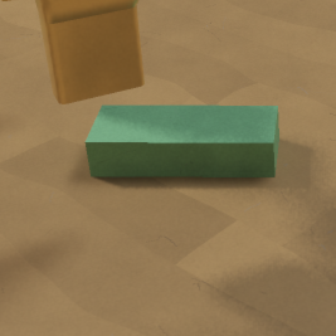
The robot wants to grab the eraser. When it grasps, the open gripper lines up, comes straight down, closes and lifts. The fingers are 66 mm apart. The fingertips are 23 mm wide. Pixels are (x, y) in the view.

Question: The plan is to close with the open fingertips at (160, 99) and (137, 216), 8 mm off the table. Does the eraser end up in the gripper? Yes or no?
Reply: Yes
